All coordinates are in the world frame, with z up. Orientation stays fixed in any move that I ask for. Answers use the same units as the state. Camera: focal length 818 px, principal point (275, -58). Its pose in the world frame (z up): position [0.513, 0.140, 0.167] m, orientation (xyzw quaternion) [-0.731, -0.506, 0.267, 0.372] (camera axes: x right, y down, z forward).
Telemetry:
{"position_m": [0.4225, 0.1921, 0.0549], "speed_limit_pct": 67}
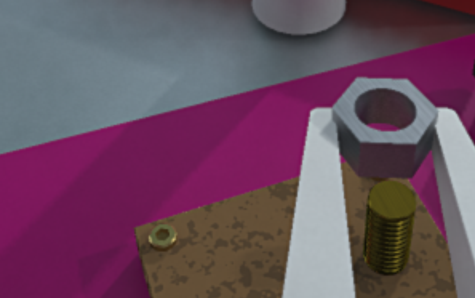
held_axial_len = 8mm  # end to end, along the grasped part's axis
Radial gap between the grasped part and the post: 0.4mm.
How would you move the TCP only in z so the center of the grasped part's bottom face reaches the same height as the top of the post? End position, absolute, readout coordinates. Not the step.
[0.4225, 0.1921, 0.0317]
